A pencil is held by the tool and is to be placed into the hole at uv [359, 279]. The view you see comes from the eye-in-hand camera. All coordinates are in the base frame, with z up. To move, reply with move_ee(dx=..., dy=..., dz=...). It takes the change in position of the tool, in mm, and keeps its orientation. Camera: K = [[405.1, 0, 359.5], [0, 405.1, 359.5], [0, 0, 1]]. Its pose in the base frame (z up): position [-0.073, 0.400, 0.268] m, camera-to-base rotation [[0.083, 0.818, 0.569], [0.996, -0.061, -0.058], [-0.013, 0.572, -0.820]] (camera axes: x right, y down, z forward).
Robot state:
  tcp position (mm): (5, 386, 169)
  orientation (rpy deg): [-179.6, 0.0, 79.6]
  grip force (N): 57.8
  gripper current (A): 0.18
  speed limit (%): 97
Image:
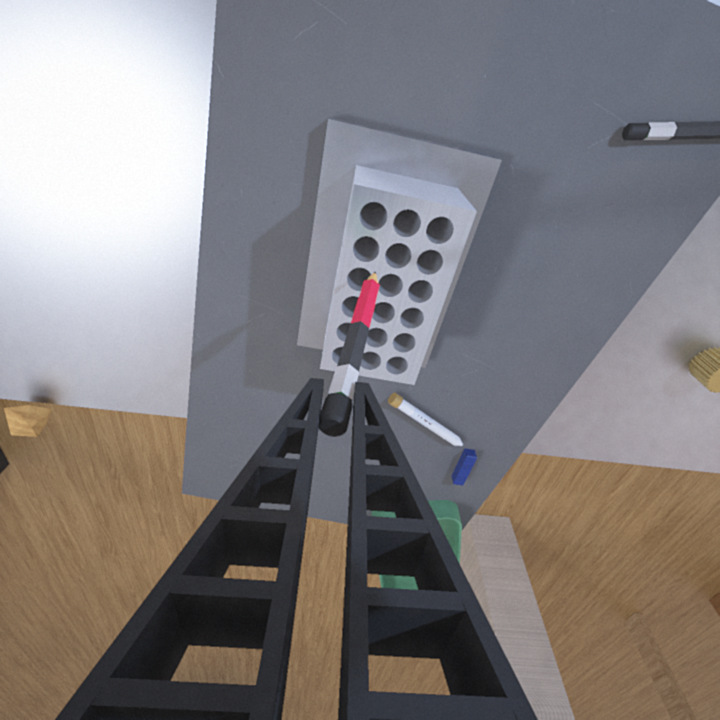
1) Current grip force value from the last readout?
57.8 N
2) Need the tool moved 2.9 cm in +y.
move_ee(dx=0, dy=29, dz=0)
